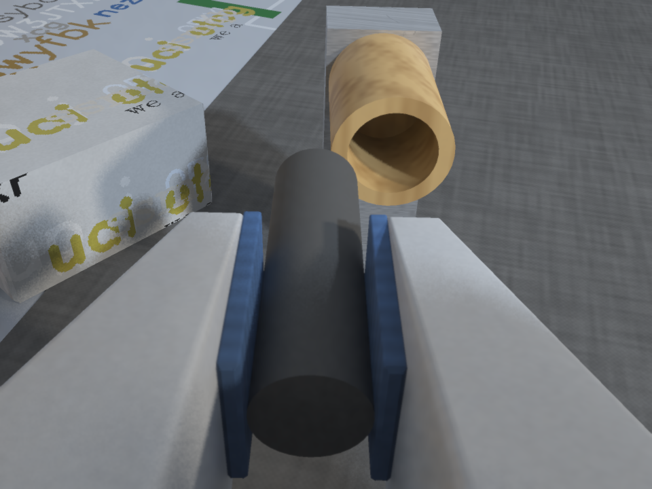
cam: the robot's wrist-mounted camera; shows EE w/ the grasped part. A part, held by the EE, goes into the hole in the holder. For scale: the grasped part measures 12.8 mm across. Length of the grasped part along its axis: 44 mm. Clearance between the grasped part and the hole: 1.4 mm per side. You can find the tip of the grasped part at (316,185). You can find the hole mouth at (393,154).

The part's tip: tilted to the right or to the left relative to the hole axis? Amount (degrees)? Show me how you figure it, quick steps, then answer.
Tip at (316,185)
30 mm back along its center line: (313,319)
If it were straight, that would be at (316,324)
The difference has a component of 2.3 px to the left
At about 8.48 px/mm, that's 2.3 / 8.48 = 0.3 mm
Its tail end leans asin(0.3 / 30) = 1° that way, so its tip points to the right
=> Right, 1°

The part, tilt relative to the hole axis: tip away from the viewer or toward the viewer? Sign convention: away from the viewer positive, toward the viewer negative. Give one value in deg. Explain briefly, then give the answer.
Tip at (316,185)
30 mm back along its center line: (313,319)
If it were straight, that would be at (316,324)
The difference has a component of 4.8 px toward the viewer
At about 6.1 px/mm, that's 4.8 / 6.1 = 0.8 mm
Its tail end leans asin(0.8 / 30) = 2° that way, so its tip points away from the viewer
=> 2

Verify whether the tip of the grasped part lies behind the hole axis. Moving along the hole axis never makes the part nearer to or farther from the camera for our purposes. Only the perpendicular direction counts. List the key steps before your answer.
Tip at (316,185), hole at (393,154)
Gap along the axis ≈ 11.2 mm
Pushed straight in, it lands at (316,148)
Its miss has a component of 13.5 px toward the viewer
Scale that way ≈ 5.17 px/mm
Offset = 13.5 / 5.17 = 2.6 mm
=> No

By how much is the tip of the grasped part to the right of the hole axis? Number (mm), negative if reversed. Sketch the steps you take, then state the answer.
Tip at (316,185), hole at (393,154)
Gap along the axis ≈ 11.2 mm
Pushed straight in, it lands at (316,148)
Its miss has a component of 75.9 px to the left
Scale that way ≈ 5.94 px/mm
Offset = 75.9 / 5.94 = 12.8 mm
=> -12.8

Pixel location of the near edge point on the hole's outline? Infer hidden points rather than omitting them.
(390,113)

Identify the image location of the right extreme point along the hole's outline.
(438,150)
